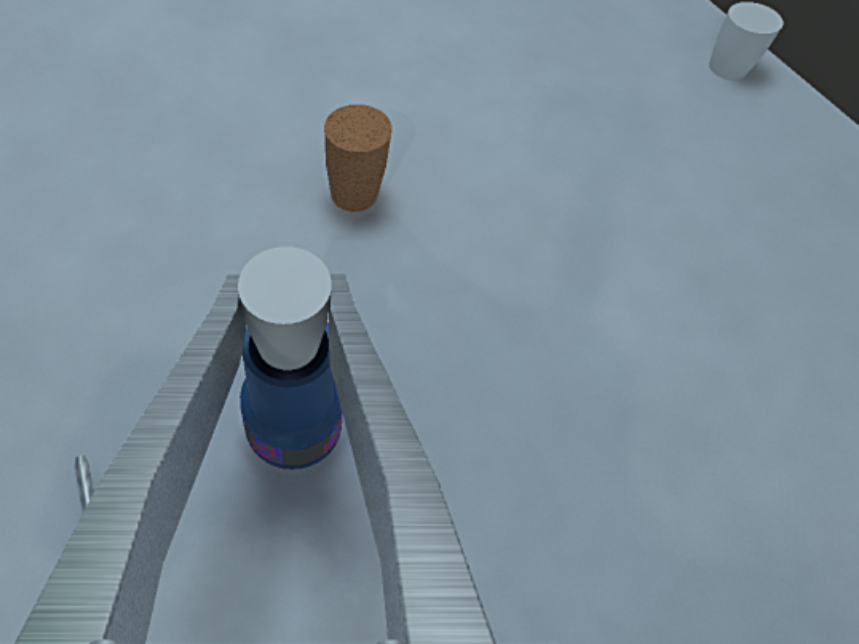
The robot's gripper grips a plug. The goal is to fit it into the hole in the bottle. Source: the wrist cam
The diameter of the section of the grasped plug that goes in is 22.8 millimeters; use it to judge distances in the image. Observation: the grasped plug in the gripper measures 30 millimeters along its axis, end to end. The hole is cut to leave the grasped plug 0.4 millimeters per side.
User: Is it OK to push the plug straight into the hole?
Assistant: Yes. It's lined up and straight, so push it straight in.

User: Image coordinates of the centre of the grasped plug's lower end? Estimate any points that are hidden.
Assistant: (288, 342)

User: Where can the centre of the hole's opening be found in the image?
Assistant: (288, 344)

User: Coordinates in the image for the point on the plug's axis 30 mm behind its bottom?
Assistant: (284, 284)

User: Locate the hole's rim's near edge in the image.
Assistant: (290, 380)

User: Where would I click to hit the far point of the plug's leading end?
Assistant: (286, 316)

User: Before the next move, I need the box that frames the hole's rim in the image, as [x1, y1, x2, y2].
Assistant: [248, 310, 328, 380]

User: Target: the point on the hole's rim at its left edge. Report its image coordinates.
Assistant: (248, 346)

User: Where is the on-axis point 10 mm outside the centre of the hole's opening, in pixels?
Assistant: (287, 326)

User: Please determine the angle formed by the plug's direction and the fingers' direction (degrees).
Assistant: 62°

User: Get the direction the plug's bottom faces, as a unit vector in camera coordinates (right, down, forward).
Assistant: [0.00, 0.60, 0.80]

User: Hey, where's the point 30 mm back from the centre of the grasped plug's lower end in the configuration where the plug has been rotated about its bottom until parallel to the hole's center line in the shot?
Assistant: (284, 284)

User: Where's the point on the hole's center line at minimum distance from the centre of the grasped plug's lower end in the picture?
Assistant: (288, 342)

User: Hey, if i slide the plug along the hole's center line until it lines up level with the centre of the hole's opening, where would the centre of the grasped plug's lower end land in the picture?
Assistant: (288, 344)

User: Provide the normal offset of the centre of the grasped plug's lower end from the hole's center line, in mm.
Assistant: 0.1 mm
